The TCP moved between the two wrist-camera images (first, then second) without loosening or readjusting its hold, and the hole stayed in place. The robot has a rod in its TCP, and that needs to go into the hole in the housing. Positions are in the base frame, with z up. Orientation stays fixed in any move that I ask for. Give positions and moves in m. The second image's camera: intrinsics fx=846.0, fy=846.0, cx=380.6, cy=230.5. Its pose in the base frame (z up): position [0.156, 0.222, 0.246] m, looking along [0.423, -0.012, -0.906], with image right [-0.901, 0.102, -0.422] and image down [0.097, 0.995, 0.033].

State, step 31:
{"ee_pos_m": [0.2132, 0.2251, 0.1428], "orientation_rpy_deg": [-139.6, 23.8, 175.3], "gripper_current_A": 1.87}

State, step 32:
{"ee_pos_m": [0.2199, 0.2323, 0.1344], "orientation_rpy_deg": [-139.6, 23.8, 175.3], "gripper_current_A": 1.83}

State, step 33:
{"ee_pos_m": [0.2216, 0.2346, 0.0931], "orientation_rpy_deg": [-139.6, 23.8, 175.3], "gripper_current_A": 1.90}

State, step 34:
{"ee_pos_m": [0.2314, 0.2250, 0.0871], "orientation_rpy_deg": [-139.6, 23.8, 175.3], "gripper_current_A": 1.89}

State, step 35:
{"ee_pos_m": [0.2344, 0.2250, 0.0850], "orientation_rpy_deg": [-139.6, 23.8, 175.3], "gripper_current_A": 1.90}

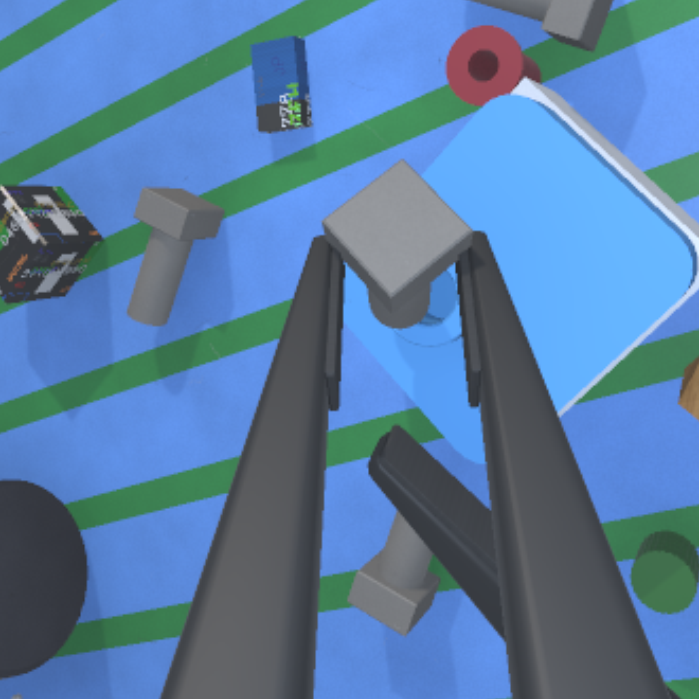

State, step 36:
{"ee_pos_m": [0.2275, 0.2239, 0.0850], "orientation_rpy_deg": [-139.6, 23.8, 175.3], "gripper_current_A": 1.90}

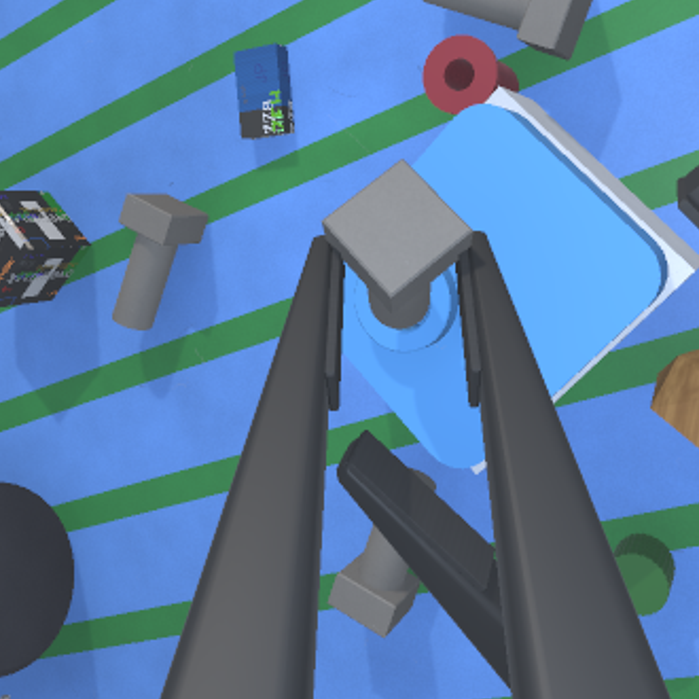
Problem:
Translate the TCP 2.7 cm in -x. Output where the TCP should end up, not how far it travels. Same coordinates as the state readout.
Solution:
[0.2005, 0.2239, 0.0850]
